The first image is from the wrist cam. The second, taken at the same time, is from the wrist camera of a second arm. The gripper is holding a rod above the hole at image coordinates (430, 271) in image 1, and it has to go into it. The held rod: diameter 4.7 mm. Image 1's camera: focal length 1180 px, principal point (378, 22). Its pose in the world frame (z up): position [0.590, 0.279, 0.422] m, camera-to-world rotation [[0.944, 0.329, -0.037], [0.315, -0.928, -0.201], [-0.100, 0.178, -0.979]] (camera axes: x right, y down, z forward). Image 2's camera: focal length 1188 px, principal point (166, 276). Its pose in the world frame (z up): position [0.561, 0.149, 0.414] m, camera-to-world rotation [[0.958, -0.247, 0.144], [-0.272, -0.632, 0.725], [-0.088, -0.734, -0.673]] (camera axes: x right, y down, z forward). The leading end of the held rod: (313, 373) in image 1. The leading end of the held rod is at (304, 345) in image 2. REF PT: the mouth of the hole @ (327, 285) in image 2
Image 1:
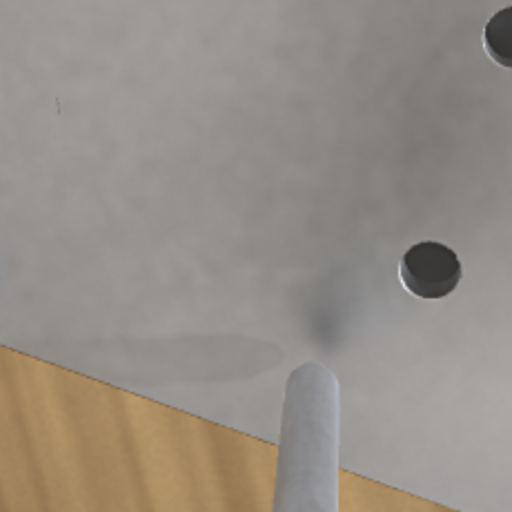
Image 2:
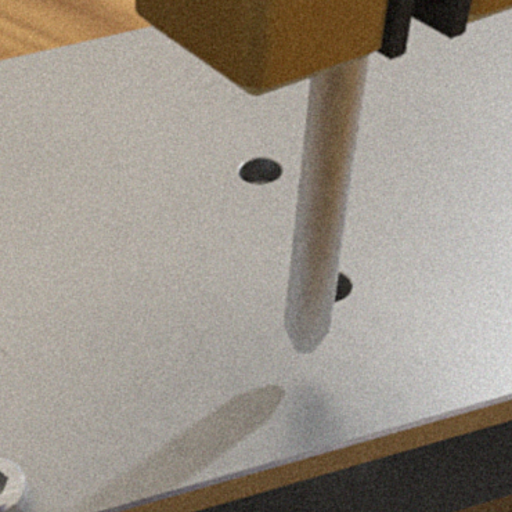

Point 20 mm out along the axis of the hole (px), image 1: (414, 377)
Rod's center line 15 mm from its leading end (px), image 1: (307, 468)
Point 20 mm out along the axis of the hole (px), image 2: (327, 138)
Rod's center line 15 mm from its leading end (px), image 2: (319, 226)
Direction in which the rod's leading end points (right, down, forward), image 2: [-0.02, 0.78, 0.62]
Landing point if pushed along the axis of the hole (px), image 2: (304, 370)
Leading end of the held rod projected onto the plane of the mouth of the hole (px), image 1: (319, 354)

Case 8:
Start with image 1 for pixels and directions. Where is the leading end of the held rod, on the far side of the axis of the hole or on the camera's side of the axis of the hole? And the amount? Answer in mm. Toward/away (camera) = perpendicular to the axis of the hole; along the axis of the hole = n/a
10.5 mm to the far side

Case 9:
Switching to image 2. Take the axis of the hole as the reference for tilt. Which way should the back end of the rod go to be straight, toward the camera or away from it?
Toward the camera, by 4°.

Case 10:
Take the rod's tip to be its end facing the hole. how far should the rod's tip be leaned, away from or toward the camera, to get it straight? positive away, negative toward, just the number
+4°

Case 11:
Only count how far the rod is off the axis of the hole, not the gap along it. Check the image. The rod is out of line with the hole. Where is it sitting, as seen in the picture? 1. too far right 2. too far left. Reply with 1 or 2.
2

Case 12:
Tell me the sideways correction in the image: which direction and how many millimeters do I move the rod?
Right, 2.4 mm
